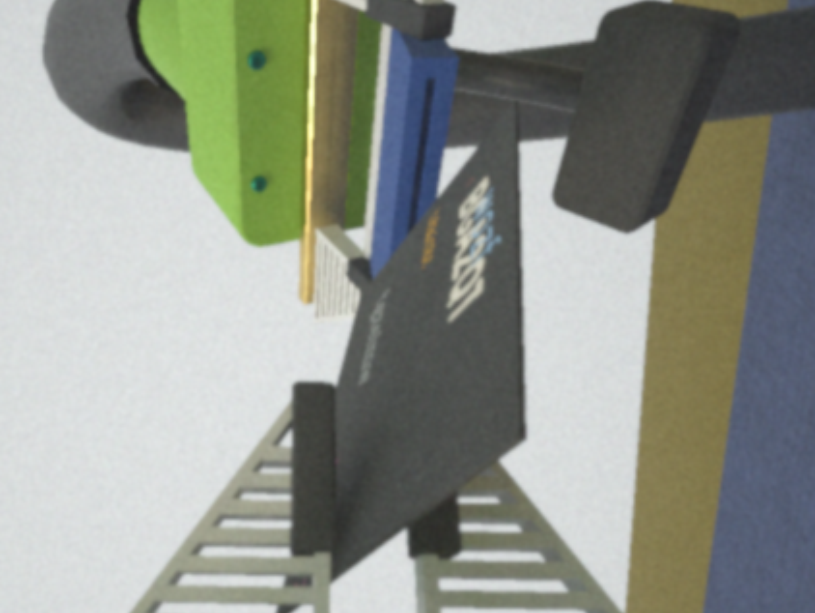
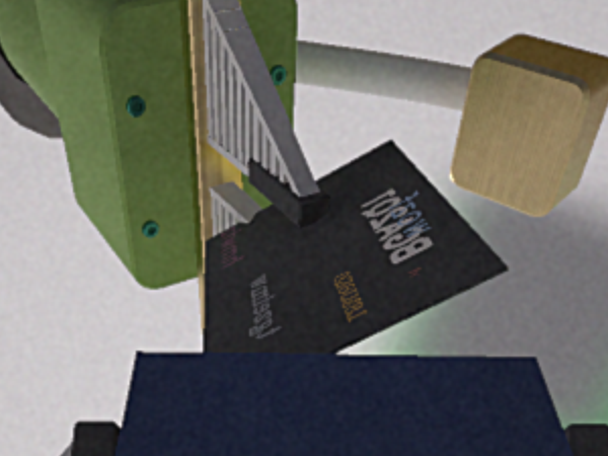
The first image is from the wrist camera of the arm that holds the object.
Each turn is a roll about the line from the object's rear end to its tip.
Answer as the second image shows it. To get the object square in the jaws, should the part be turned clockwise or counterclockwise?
clockwise
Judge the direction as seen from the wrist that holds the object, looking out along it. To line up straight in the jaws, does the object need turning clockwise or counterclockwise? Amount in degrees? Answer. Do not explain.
27° counterclockwise
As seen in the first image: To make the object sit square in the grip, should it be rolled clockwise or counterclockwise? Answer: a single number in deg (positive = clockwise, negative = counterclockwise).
-27
